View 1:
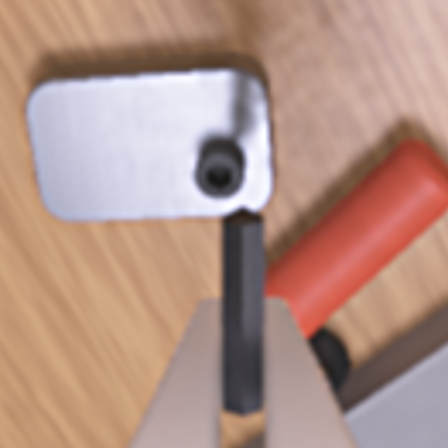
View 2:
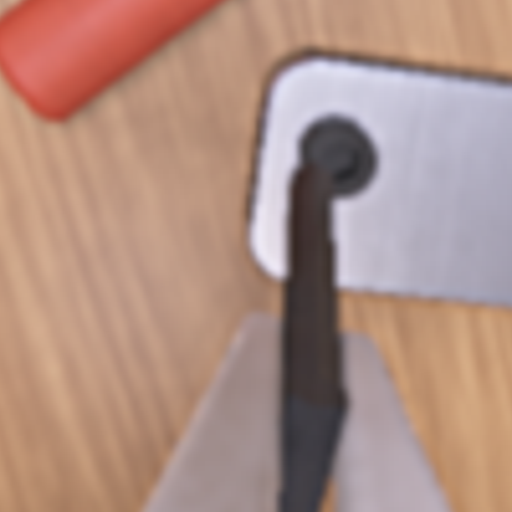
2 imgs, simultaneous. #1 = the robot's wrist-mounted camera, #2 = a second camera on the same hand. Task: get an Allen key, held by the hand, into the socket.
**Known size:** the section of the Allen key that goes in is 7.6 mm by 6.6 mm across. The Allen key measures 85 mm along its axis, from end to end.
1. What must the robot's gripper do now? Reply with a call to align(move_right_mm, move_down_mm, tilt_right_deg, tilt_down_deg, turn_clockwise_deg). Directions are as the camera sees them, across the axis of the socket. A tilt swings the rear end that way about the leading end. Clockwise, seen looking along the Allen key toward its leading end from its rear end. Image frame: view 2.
align(7.2, 1.6, 5, -6, -4)

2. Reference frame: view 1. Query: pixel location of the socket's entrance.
[219, 177]

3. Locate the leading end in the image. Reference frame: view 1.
[242, 218]

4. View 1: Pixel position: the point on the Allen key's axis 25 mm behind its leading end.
[242, 258]

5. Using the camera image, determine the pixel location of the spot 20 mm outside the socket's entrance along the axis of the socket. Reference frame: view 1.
[212, 212]

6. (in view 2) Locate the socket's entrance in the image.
[340, 162]

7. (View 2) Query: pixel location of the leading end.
[309, 182]

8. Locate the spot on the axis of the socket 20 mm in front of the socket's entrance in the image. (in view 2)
[354, 187]

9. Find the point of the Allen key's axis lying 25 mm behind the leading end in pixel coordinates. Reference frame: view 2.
[310, 239]

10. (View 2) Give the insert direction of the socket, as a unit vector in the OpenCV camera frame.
[-0.09, -0.29, 0.95]

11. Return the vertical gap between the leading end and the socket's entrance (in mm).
23.2

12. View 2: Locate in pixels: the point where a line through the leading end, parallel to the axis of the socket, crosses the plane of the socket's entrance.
[297, 153]

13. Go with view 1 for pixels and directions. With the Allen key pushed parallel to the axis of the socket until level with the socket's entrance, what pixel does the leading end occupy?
[248, 178]

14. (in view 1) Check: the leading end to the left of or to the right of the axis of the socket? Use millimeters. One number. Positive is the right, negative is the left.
7.3

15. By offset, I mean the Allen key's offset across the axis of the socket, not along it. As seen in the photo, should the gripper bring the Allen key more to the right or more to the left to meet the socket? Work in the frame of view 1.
It should bring it more to the left.
